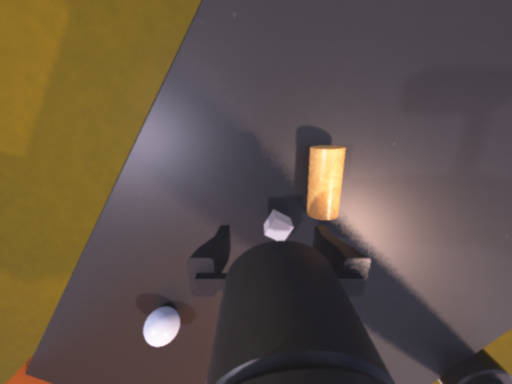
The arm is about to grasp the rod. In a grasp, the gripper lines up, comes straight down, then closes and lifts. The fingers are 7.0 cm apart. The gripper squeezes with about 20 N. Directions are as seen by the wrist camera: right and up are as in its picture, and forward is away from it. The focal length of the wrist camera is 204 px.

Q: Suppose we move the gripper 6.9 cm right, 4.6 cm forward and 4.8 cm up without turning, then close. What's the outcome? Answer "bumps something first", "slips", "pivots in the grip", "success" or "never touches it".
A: success

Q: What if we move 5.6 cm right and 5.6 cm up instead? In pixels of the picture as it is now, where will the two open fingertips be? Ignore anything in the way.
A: (297, 170) and (380, 170)

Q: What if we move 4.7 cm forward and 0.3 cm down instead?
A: (235, 230) and (301, 230)
